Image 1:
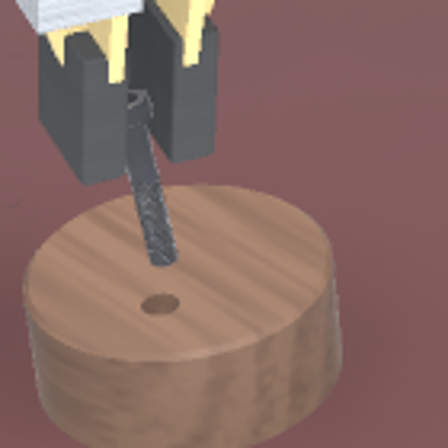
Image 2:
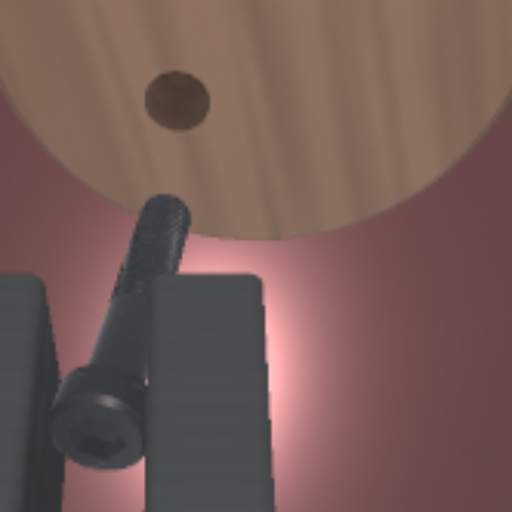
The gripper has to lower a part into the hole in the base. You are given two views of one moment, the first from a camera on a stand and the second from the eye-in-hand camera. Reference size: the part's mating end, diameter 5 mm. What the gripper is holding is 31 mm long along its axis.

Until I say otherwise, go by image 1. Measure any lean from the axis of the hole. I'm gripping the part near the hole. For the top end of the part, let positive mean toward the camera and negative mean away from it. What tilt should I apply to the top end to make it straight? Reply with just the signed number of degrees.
3.3
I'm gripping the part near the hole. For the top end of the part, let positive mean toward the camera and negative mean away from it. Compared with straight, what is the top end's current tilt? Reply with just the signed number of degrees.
-3.3
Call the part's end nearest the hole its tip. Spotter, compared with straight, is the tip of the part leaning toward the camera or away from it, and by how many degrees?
Toward the camera, 3.3°
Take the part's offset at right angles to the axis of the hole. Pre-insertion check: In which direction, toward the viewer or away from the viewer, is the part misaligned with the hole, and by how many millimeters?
Toward the viewer, 4.7 mm
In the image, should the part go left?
Yes
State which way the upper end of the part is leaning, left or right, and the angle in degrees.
Left, 5.5 degrees
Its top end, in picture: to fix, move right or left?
right
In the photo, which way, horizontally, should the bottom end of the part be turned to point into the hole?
Left
